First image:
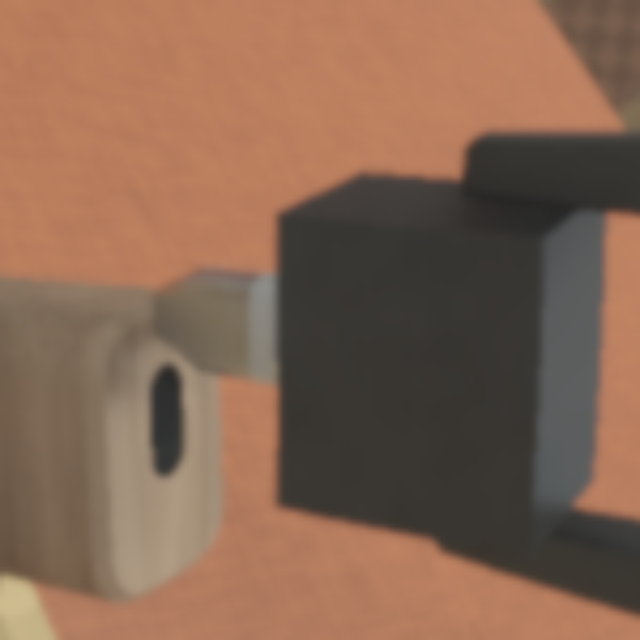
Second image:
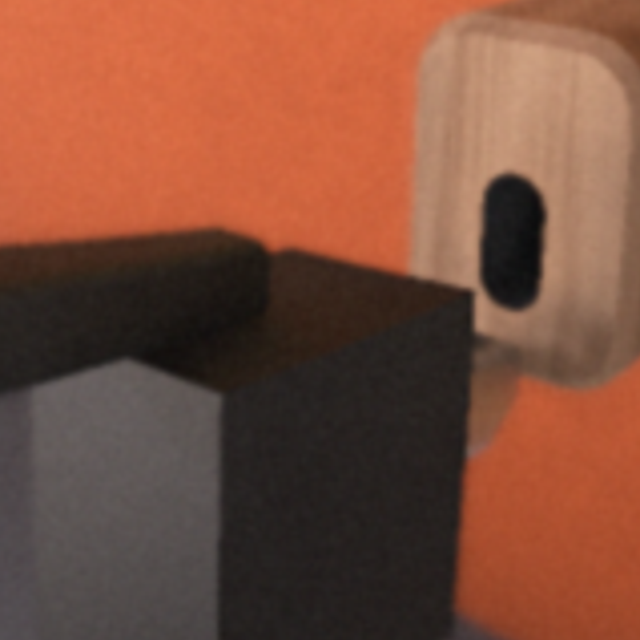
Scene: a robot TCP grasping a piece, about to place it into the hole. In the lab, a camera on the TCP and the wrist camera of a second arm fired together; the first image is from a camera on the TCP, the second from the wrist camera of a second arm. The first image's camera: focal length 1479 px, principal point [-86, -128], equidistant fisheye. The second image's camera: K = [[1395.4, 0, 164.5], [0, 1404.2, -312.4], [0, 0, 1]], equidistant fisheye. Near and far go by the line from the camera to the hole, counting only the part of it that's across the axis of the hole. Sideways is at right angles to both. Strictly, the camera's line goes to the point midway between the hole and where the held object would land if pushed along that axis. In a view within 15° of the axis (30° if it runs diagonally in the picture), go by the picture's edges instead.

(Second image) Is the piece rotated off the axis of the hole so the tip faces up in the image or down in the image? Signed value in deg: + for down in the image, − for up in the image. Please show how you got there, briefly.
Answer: Tip at [507, 373]
30 mm back along its center line: [225, 512]
If it were straight, that would be at [223, 543]
The difference has a component of 28.2 px up in the image
At about 16.18 px/mm, that's 28.2 / 16.18 = 1.7 mm
Its rear end leans asin(1.7 / 30) = 3° that way, so its tip points down in the image
=> 3
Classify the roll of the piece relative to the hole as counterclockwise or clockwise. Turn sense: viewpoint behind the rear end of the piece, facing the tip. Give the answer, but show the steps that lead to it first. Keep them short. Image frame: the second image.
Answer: Across its tip, its midline runs from [505, 403] to [509, 342]
Matched to the hole, that would run from [503, 402] to [511, 343]
So it's rolled about 4° counterclockwise
=> Counterclockwise
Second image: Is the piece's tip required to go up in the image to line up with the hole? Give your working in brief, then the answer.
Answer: Tip at [507, 373], hole at [511, 243]
Gap along the axis ≈ 0.3 mm
Pushed straight in, it lands at [510, 371]
Its miss has a component of 108.5 px down in the image
Scale that way ≈ 13.15 px/mm
Offset = 108.5 / 13.15 = 8.3 mm
=> Yes
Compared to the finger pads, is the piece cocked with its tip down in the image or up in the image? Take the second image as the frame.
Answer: Up
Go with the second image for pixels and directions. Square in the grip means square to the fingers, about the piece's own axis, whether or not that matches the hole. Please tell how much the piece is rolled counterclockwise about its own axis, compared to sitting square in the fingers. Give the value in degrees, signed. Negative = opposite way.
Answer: 3
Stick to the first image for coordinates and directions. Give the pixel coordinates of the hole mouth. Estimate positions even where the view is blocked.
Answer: [167, 420]
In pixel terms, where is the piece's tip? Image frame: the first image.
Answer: [160, 311]
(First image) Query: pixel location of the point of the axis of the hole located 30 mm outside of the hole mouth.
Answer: [475, 453]
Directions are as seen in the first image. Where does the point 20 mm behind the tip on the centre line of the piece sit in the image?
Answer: [362, 343]
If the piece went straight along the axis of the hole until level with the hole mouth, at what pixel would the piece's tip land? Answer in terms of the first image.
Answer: [157, 311]
